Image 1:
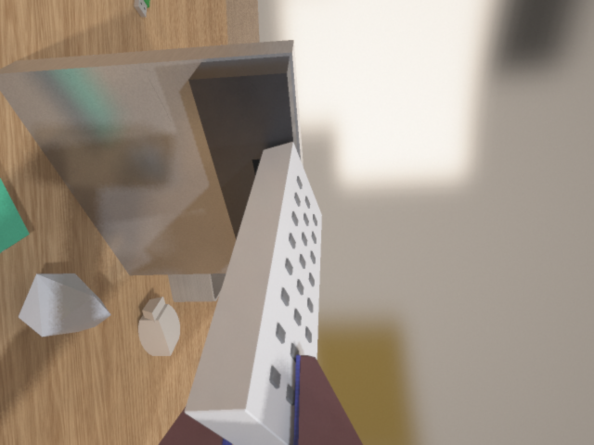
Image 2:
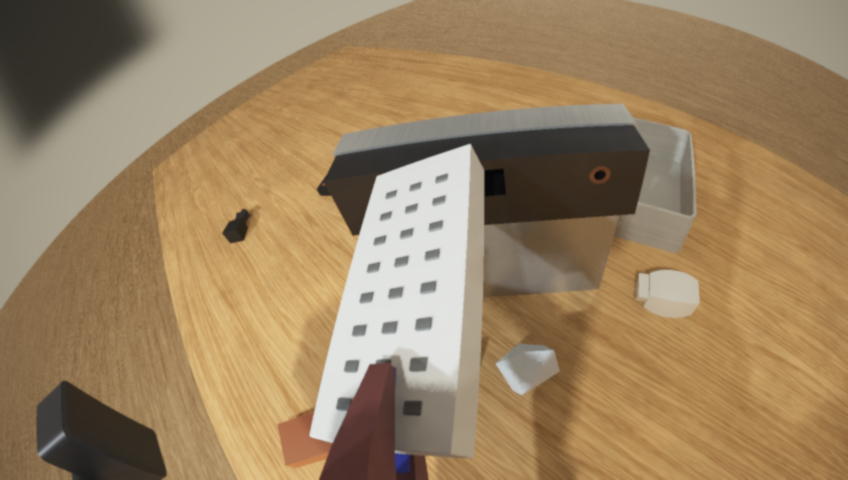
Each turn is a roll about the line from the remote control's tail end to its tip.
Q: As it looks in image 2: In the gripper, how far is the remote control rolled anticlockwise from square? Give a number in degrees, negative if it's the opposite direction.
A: 15
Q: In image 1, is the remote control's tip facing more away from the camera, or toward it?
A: Away
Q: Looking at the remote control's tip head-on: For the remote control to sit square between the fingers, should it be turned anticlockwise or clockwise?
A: Anticlockwise
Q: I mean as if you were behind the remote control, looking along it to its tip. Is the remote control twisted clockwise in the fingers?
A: No
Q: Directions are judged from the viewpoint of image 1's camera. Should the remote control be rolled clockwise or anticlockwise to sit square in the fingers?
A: Clockwise
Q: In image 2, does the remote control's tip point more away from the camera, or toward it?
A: Away
